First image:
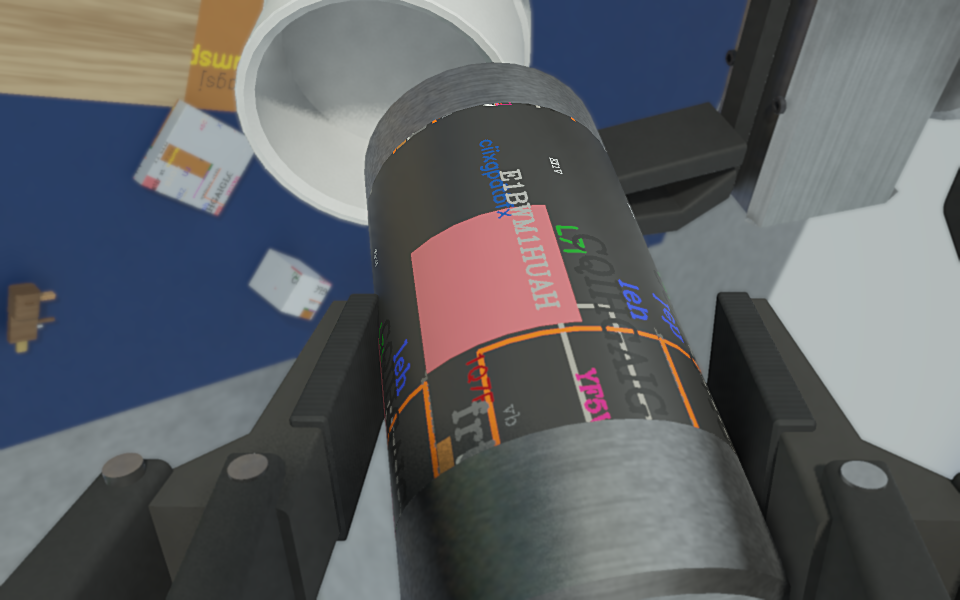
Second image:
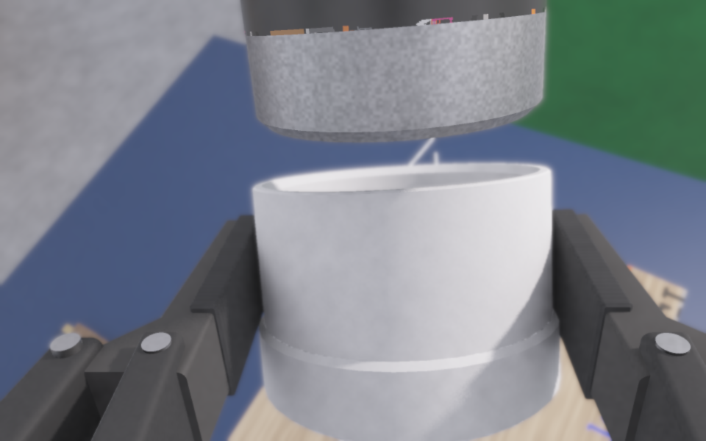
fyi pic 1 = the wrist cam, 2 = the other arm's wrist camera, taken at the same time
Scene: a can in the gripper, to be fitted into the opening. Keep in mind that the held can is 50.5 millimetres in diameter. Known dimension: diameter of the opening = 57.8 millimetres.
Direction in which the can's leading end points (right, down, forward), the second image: [0.08, 0.93, 0.35]
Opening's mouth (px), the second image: (397, 175)
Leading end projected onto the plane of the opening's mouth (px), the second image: (400, 185)

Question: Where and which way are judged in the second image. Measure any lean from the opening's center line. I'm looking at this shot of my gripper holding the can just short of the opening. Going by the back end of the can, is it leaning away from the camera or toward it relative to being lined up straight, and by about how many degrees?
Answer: Toward the camera, 12°

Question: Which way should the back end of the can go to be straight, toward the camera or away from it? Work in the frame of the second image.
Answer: Away from the camera, by 12°.

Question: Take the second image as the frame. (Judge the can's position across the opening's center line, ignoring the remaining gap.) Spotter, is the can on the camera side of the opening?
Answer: Yes
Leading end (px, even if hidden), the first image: (481, 162)
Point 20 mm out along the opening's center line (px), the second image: (393, 85)
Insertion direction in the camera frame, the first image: [0.05, -0.75, 0.66]
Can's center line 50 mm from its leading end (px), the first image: (525, 339)
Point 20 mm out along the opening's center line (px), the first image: (366, 180)
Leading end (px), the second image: (396, 112)
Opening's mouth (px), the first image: (379, 124)
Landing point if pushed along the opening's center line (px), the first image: (483, 125)

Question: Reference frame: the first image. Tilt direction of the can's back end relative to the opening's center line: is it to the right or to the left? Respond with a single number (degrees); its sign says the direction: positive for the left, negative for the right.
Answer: -12

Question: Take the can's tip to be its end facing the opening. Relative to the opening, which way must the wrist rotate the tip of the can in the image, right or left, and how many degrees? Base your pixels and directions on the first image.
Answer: Right, 12 degrees
